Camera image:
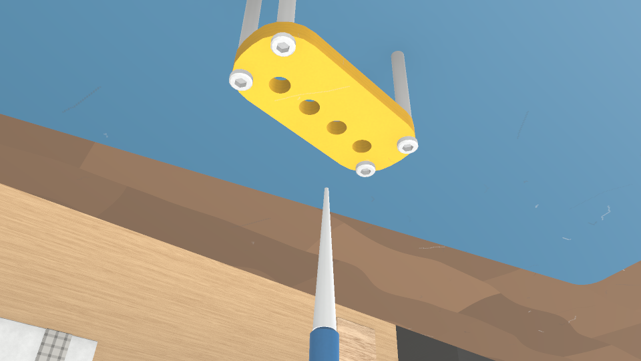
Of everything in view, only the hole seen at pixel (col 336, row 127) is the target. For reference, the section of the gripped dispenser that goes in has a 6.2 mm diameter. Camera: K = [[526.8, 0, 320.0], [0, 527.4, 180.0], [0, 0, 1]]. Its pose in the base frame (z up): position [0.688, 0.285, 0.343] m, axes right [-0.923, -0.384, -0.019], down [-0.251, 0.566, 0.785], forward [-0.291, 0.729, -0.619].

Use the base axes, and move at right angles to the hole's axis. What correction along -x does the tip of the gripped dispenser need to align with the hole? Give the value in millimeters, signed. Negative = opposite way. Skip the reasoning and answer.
+0.7
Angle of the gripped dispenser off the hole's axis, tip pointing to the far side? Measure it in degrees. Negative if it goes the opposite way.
0
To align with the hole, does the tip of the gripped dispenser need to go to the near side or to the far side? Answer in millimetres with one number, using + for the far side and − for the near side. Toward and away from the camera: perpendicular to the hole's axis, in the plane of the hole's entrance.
-5.3
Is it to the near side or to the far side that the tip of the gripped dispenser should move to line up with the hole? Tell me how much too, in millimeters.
5.3 mm to the near side
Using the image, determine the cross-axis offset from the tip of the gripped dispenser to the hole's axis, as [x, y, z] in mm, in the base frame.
[-0.7, -6.1, 0.0]
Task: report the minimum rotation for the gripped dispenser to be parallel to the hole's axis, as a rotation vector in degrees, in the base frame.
[0, 0, 0]
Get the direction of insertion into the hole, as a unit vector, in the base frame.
[0.00, 0.00, -1.00]
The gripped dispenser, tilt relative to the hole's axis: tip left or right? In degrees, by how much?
0°
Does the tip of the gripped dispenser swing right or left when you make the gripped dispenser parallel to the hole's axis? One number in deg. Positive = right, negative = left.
0
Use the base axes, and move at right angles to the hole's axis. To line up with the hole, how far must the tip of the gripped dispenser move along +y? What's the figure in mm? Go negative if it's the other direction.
-6.1
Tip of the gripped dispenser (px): (326, 188)
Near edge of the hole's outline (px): (336, 120)
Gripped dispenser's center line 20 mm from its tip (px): (325, 244)
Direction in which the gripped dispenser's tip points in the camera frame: [0.02, -0.79, 0.62]
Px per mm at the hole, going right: 3.1
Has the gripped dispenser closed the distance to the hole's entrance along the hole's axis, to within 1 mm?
No
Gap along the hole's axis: 20.9 mm
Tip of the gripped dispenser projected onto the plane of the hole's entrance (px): (327, 138)
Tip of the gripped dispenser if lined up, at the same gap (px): (336, 178)
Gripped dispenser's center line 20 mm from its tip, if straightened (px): (325, 244)
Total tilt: 0°
